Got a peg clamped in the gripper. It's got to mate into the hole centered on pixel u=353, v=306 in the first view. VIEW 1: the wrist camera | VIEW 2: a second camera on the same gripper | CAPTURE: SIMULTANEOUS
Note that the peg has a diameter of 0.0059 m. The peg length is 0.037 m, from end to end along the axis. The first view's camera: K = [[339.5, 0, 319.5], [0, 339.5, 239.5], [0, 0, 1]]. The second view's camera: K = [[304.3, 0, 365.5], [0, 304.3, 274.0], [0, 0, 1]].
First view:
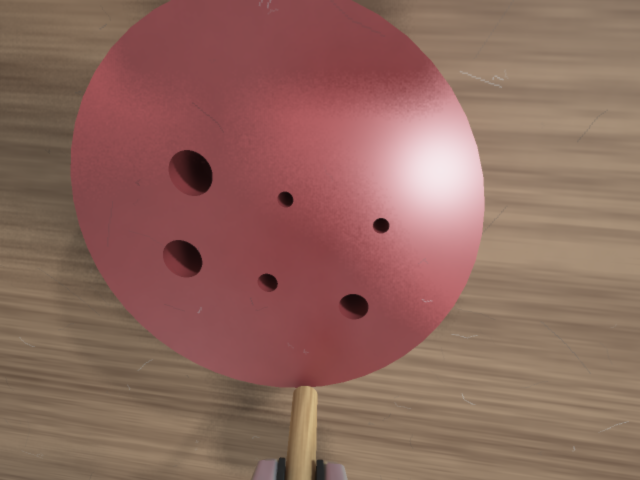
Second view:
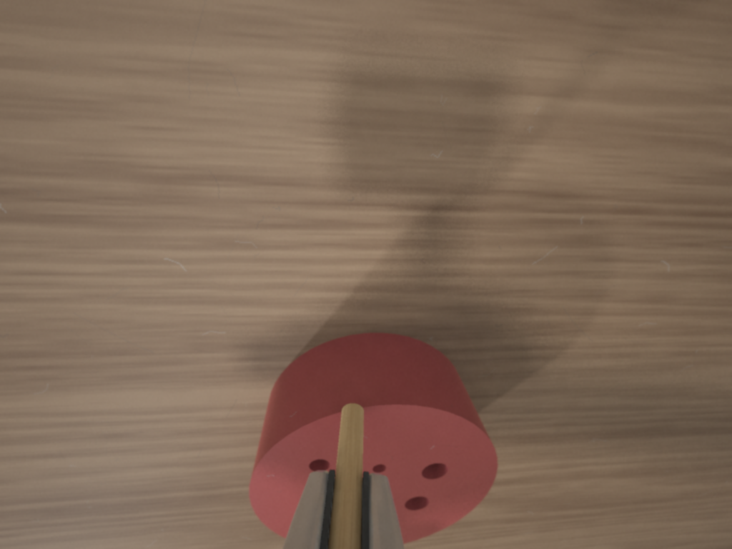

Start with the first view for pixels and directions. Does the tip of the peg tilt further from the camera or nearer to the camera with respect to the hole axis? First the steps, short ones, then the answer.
Tip at [305, 394]
10 mm back along its center line: [302, 433]
If it were straight, that would be at [297, 431]
The difference has a component of 1.2 px further from the camera
At about 3.31 px/mm, that's 1.2 / 3.31 = 0.4 mm
Its tail end leans asin(0.4 / 10) = 2° that way, so its tip points nearer to the camera
So: nearer

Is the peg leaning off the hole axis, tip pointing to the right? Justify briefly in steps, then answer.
Tip at [305, 394]
10 mm back along its center line: [302, 433]
If it were straight, that would be at [297, 431]
The difference has a component of 5.2 px to the right
At about 4.68 px/mm, that's 5.2 / 4.68 = 1.1 mm
Its tail end leans asin(1.1 / 10) = 6° that way, so its tip points to the left
So: no

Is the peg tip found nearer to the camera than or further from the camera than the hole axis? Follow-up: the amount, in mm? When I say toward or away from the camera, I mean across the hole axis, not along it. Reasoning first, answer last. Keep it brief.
The first view: tip at [305, 394], hole at [353, 306]
The second view: tip at [352, 411], hole at [319, 465]
Let g be the gap along the axis, d the offset away from the first view's camera, and s the offset to the right in the first view
s ≈ -8.0 mm
In the first view it looks 21.5 mm out along the axis: 0.54 g + 0.84 d + 0.08 s = 21.5
In the second view it looks -12.0 mm out along the axis: 0.86 g - 0.52 d - 0.01 s = -12.0
Solving: g = 1.4 mm, d = 25.5 mm
So: further, 25.5 mm
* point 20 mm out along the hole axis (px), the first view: [350, 375]
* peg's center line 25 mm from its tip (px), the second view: [346, 518]
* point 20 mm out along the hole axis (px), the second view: [316, 547]
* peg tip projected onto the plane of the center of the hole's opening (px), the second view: [352, 407]
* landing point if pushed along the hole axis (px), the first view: [306, 390]
